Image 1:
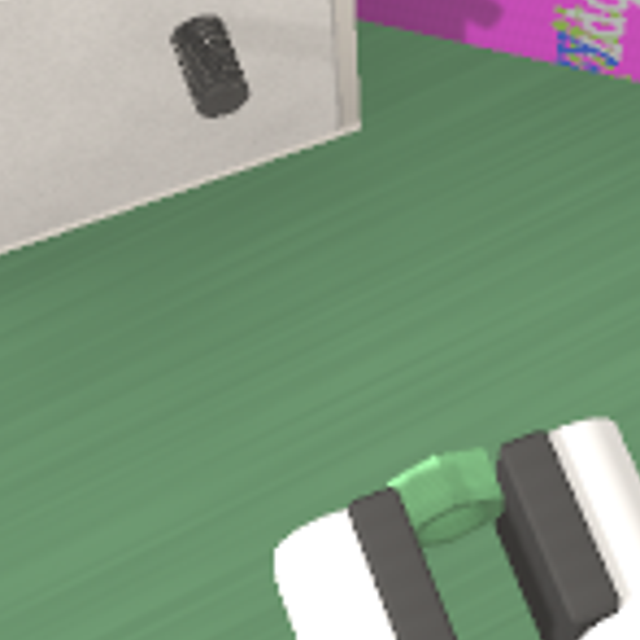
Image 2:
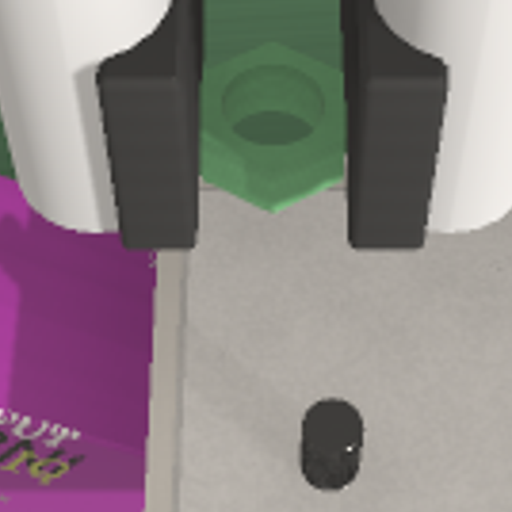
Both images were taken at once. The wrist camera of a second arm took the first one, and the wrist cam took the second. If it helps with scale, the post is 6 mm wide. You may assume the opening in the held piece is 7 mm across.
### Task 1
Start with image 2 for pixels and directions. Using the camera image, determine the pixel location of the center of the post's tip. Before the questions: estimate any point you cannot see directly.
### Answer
[333, 424]
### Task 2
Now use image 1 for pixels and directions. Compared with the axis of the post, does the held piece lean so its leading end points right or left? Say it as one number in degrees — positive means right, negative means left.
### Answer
0
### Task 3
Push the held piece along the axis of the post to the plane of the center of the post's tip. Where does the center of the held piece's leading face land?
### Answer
[278, 82]
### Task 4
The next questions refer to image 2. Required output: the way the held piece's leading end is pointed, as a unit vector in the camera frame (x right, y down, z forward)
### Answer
[-0.01, 0.56, 0.83]
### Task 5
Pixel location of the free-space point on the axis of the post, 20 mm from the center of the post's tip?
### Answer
[342, 318]
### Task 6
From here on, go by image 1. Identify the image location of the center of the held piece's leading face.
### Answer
[434, 473]
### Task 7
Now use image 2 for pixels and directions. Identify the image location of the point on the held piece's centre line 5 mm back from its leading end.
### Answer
[272, 105]
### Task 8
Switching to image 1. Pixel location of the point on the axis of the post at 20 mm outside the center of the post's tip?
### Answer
[289, 272]
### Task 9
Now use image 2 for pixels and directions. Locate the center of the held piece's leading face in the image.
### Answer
[272, 150]
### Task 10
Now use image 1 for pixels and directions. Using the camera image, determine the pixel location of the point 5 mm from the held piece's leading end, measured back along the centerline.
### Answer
[453, 522]
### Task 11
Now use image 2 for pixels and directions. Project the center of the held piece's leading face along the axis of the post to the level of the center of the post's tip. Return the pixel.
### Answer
[270, 429]
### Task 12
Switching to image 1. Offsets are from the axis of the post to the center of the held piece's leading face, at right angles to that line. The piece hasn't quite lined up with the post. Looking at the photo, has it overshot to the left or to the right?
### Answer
It has overshot to the right.
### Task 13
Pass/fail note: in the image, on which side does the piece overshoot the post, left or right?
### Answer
Right
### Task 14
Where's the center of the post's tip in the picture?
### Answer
[224, 103]
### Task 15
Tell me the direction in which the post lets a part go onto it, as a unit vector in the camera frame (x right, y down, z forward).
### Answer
[-0.35, -0.78, 0.52]
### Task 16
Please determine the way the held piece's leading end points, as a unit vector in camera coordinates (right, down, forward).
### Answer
[-0.34, -0.79, 0.51]
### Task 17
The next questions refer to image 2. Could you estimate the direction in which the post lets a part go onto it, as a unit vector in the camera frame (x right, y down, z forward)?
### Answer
[0.00, 0.56, 0.83]
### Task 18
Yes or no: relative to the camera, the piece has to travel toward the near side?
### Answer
No
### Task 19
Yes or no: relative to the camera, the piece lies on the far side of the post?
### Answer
No
